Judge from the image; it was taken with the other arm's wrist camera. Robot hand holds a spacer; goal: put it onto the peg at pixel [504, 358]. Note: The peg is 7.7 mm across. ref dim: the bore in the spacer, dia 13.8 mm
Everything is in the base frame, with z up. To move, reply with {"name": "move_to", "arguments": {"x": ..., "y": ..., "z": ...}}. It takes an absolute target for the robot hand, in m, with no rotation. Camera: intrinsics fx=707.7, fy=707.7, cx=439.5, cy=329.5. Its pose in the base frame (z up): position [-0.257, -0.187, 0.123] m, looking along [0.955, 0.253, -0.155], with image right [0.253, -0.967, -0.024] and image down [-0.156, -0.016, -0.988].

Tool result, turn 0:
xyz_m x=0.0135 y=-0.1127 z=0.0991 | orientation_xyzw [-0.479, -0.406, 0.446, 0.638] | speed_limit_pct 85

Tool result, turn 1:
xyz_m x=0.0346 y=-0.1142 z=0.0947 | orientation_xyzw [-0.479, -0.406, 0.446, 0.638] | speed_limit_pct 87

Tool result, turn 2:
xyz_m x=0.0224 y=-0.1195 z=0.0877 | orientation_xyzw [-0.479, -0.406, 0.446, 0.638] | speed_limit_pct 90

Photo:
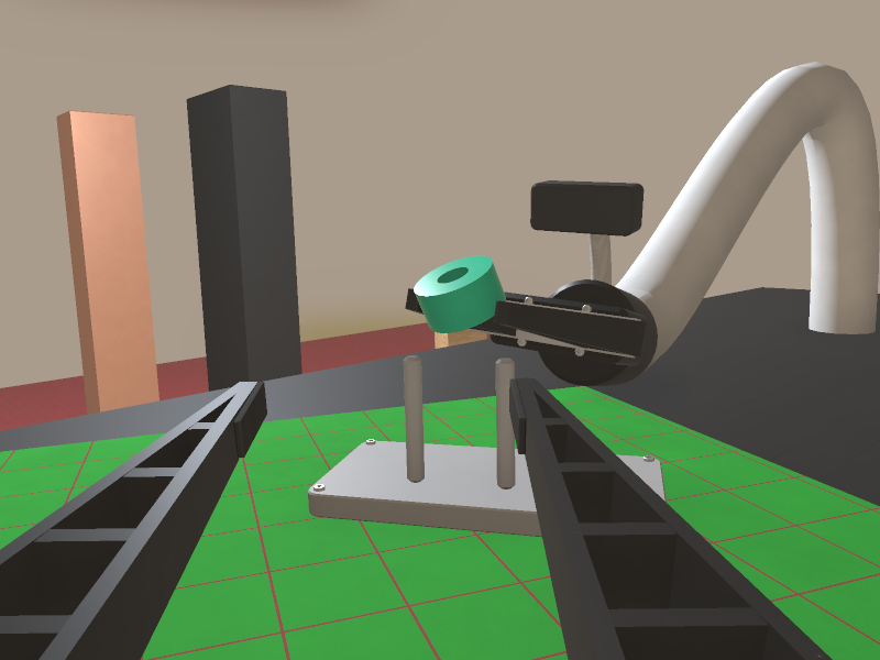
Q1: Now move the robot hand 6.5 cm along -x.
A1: {"name": "move_to", "arguments": {"x": -0.0426, "y": -0.1195, "z": 0.0877}}
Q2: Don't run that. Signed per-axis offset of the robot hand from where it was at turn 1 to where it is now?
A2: x=-0.0122 y=-0.0053 z=-0.0070
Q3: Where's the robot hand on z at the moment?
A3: 0.0877 m
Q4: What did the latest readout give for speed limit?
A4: 90%
